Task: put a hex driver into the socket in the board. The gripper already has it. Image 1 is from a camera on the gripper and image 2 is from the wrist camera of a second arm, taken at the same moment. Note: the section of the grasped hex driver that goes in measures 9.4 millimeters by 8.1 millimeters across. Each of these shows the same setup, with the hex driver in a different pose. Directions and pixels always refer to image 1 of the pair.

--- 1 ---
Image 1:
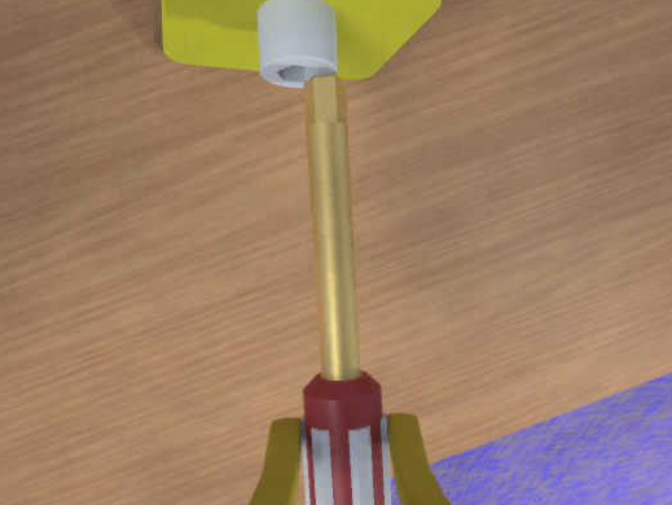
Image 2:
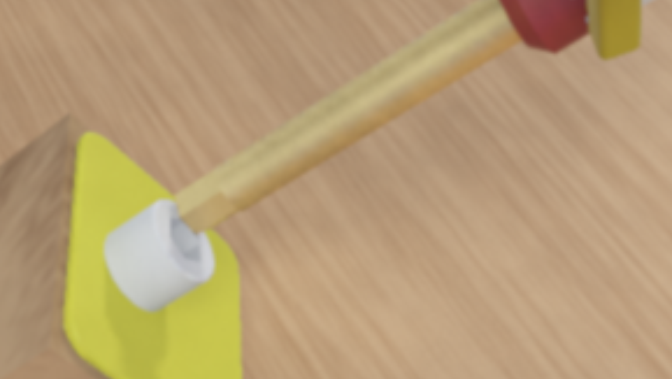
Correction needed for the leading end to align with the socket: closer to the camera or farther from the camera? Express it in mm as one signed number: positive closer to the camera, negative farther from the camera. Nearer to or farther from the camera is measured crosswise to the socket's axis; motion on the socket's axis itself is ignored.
1
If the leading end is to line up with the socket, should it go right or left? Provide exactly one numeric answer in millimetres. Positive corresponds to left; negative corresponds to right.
5
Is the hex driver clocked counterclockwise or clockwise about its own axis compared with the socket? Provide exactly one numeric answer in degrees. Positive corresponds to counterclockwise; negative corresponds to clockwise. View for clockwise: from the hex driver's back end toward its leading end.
18
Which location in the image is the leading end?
(324, 80)

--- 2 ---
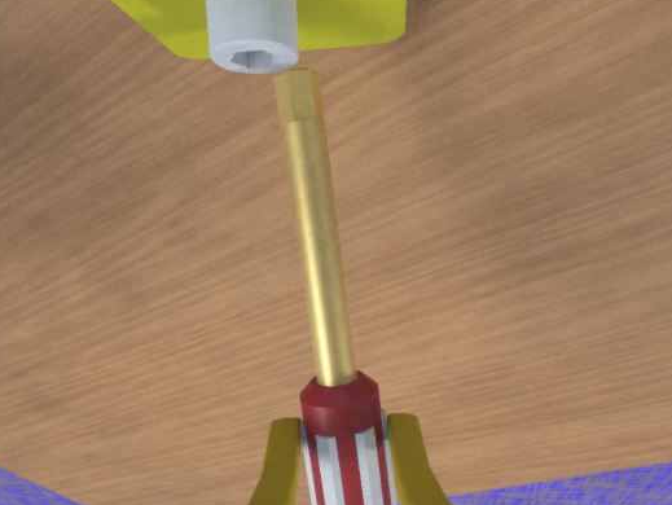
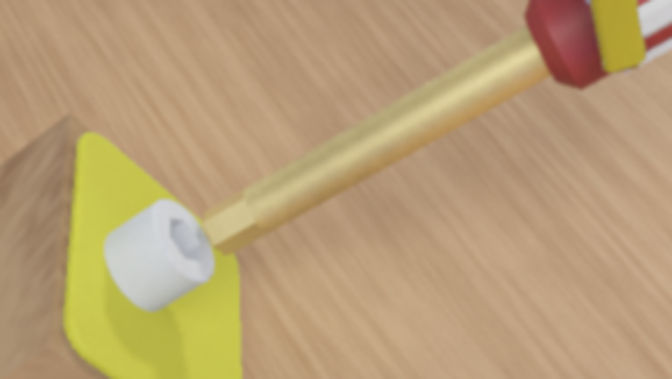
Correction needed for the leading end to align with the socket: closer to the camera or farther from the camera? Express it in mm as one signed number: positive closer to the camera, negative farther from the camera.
6
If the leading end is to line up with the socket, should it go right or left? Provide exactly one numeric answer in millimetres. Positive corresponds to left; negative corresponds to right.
8
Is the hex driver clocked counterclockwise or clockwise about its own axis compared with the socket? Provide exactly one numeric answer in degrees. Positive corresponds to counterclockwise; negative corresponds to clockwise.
-17
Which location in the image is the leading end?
(295, 72)

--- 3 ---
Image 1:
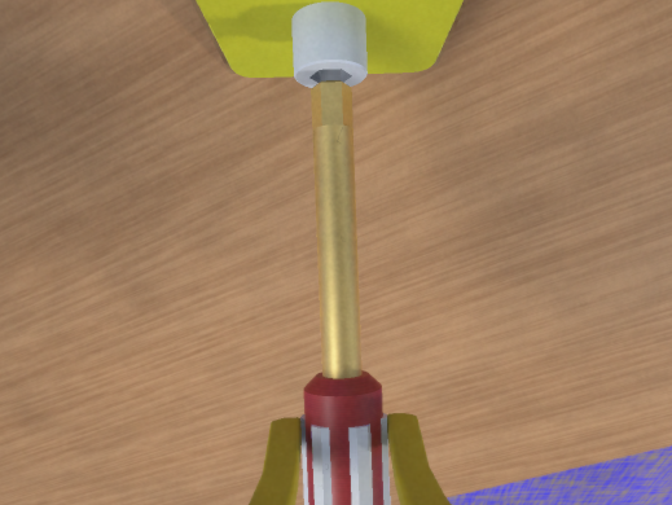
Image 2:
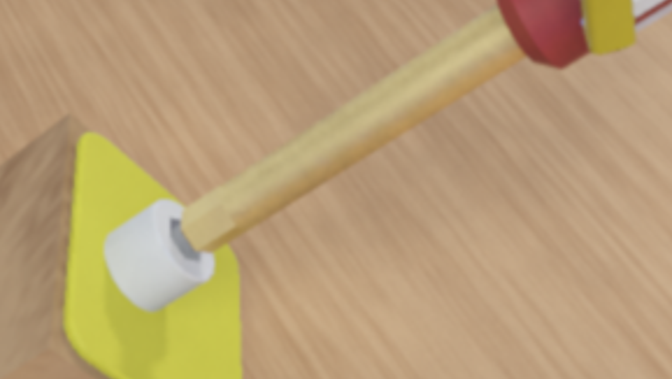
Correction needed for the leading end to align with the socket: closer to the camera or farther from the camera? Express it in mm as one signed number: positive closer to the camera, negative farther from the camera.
0
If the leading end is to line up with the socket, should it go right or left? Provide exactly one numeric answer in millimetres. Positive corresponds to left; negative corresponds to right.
0
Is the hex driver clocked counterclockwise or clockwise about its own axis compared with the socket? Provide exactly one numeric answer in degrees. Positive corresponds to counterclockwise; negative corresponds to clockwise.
0
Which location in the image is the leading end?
(331, 86)

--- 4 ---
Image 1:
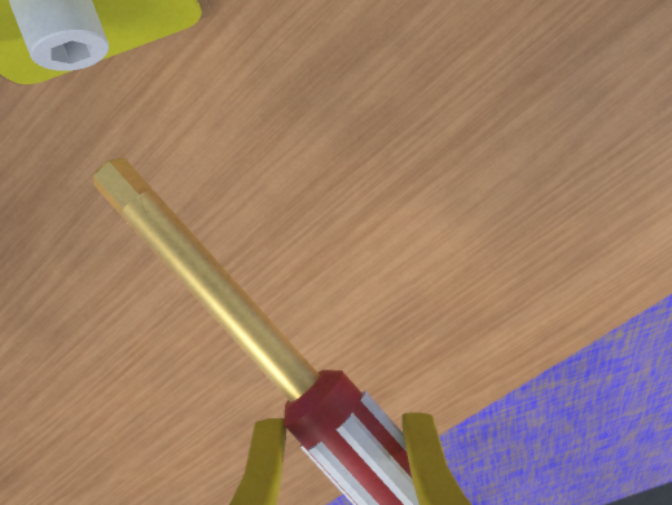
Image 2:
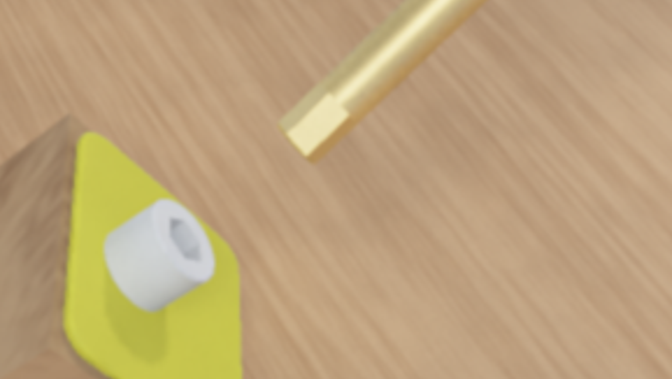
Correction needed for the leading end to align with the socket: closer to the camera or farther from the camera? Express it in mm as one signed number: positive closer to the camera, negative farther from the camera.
-4
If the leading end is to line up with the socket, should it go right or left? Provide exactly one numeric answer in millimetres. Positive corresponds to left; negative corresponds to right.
-2
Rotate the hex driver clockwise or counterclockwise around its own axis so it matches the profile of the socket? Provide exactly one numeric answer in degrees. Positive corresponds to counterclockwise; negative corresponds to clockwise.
0
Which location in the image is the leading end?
(107, 169)

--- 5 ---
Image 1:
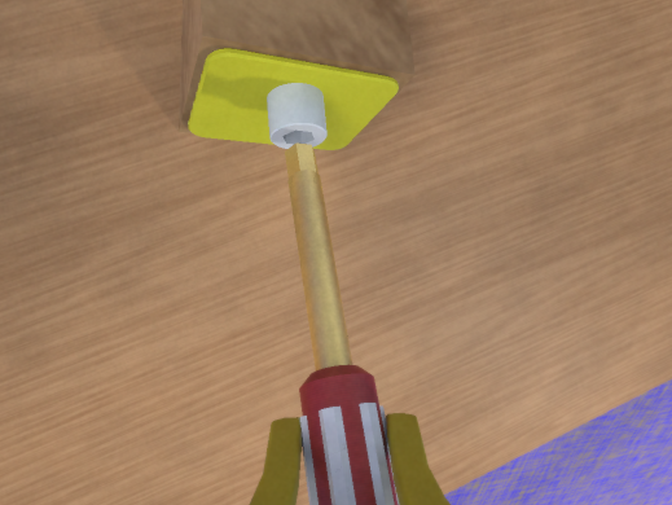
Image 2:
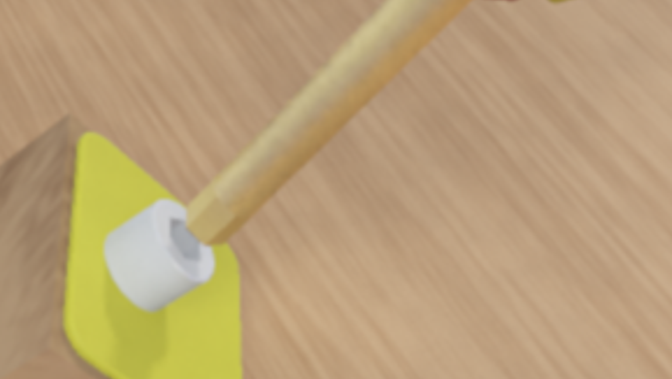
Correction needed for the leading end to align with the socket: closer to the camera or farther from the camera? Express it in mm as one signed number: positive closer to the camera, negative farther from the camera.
0
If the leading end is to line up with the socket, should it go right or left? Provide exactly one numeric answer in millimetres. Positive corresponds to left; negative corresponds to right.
0
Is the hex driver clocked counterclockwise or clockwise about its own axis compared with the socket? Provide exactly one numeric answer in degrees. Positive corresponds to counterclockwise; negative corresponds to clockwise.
2
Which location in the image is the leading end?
(299, 151)
